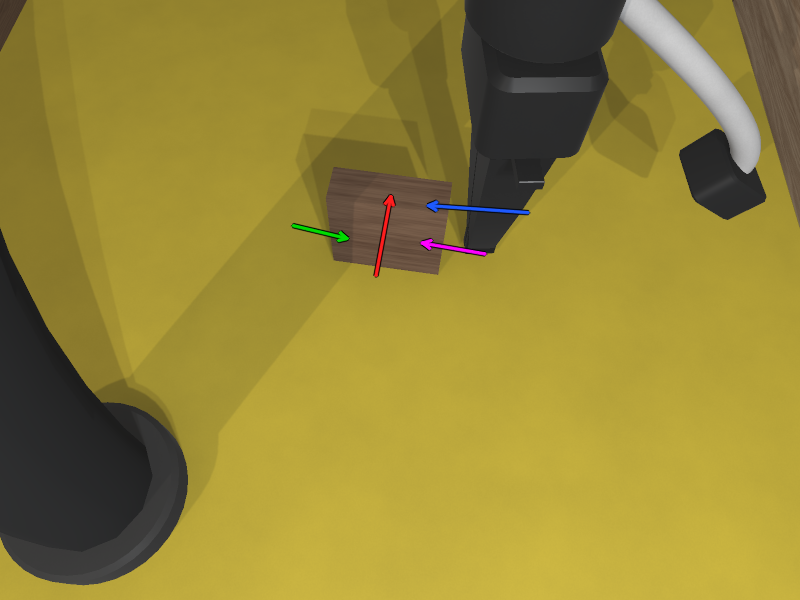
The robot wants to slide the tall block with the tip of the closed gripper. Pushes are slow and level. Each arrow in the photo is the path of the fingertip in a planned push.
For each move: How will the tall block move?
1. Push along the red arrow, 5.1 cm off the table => It starts to tip over.
